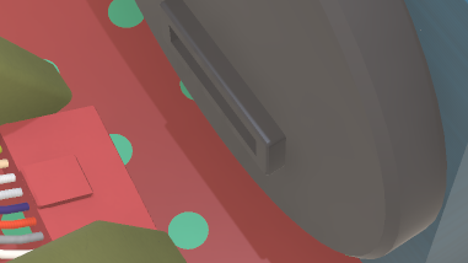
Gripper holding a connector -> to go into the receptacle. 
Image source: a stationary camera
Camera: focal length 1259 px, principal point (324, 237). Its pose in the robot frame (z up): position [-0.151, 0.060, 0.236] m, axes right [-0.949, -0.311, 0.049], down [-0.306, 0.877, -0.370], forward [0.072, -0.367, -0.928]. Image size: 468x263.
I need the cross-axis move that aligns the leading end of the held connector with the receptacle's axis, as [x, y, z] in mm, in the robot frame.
[-0.2, 0.1, 11.7]
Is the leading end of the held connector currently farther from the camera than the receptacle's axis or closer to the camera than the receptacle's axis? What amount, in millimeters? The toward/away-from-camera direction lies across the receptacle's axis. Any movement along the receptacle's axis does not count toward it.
10.7 mm farther
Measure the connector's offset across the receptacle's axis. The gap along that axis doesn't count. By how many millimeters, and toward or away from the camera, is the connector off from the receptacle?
10.7 mm away from the camera.
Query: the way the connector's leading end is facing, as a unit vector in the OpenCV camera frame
[0.79, -0.25, 0.57]
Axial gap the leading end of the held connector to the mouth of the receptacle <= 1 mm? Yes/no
No
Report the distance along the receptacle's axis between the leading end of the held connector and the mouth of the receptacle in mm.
19.8 mm
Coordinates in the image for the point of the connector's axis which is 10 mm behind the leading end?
(72, 186)
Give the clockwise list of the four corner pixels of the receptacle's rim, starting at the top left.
(168, 24), (256, 141), (256, 156), (171, 42)
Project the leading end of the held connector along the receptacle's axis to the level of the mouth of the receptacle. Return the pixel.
(213, 119)
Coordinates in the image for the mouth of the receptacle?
(212, 90)
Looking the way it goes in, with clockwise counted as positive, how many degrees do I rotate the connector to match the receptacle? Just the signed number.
-3.5
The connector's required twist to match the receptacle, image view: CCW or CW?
CCW
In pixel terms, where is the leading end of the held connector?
(121, 174)
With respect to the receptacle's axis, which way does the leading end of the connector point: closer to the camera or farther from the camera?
Farther
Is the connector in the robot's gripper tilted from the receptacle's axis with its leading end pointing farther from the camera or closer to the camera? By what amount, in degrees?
19.0° farther
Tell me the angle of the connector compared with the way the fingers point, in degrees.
45.5
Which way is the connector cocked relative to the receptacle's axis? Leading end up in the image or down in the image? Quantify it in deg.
15.0° down
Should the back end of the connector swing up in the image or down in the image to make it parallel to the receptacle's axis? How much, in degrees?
15.0° down
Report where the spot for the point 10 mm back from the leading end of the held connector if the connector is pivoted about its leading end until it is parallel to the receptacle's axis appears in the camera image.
(74, 202)
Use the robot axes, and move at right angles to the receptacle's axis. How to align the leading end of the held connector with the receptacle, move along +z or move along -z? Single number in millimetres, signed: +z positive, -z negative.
11.7
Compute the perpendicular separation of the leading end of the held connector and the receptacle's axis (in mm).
11.7
